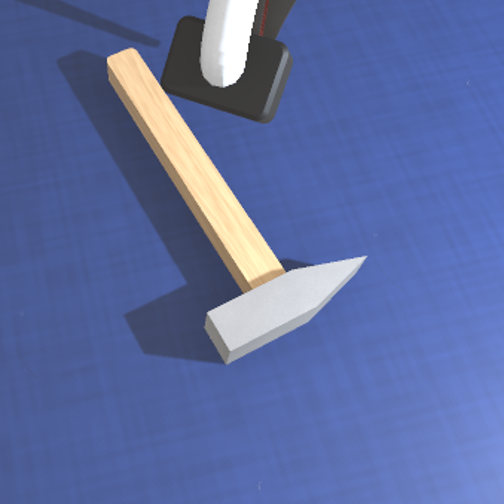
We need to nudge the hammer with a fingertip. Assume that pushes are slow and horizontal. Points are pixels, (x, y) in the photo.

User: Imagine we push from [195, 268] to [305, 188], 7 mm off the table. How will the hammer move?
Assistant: It slides, and turns clockwise by about 55° (seen from above).
